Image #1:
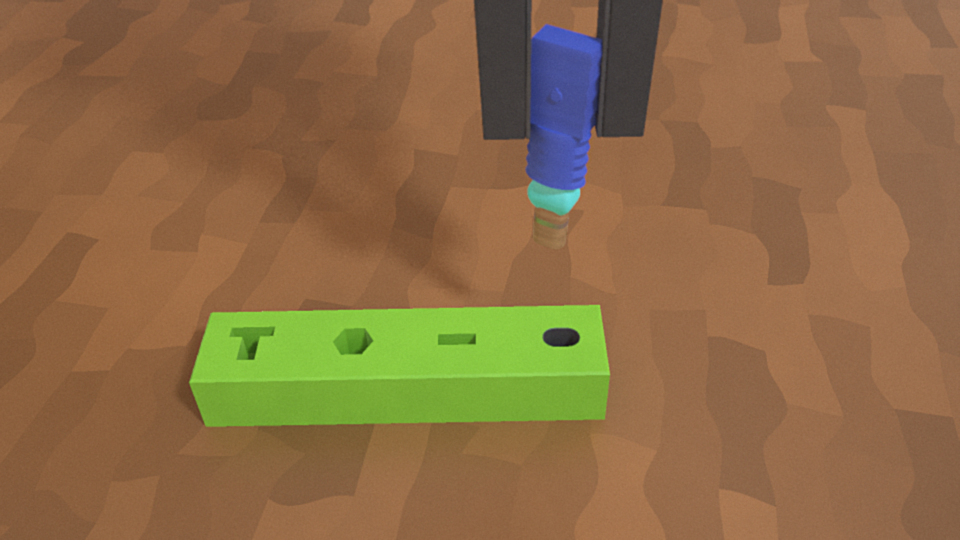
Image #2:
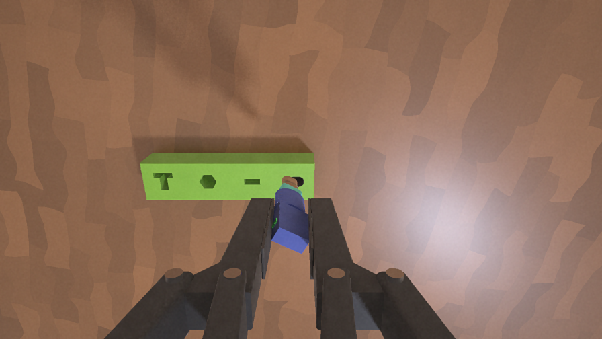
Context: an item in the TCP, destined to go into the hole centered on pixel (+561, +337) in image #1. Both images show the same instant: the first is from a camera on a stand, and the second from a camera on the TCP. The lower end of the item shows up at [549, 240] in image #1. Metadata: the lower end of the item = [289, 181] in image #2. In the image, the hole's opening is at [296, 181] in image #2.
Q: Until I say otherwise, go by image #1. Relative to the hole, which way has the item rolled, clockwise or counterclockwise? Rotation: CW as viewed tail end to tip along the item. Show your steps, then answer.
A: Across its tip, its midline runs from [534, 235] to [563, 245]
Matched to the hole, that would run from [533, 240] to [565, 240]
So it's rolled about 29° clockwise
Final answer: Clockwise
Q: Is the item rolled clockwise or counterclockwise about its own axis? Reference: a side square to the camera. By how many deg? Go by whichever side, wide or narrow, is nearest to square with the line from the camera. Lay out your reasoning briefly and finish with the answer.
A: Across its tip, its midline runs from [534, 235] to [563, 245]
Square to the camera, that would run from [533, 238] to [565, 241]
So it's rolled about 22° clockwise
Final answer: Clockwise, 22°
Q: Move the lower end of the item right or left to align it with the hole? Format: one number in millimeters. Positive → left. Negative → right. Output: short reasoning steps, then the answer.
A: Tip at [549, 240], hole at [561, 337]
Gap along the axis ≈ 24.0 mm
Pushed straight in, it lands at [546, 308]
Its miss has a component of 16.0 px left
Scale that way ≈ 3.81 px/mm
Offset = 16.0 / 3.81 = 4.2 mm
Final answer: -4.2
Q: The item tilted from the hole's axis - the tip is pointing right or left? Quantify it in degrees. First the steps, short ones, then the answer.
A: Tip at [549, 240]
50 mm back along its center line: [565, 62]
If it were straight, that would be at [555, 61]
The difference has a component of 10.0 px right
At about 4.75 px/mm, that's 10.0 / 4.75 = 2.1 mm
Its tail end leans asin(2.1 / 50) = 2° that way, so its tip points left
Final answer: Left, 2°
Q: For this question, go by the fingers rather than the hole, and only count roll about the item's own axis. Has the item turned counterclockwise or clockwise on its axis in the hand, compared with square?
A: Clockwise
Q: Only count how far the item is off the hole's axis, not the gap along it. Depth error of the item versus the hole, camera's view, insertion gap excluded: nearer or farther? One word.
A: farther
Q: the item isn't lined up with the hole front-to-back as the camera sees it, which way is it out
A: back, away from the camera
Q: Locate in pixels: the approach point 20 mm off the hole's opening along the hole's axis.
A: [564, 281]
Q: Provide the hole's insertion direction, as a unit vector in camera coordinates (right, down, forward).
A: [0.02, 0.73, 0.68]
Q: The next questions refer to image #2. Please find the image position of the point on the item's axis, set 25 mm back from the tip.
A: [289, 203]
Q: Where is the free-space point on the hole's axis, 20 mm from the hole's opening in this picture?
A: [295, 196]
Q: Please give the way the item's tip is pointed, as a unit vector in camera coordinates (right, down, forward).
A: [-0.04, -0.38, 0.93]
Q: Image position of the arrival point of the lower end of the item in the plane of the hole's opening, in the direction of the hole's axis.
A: [290, 165]
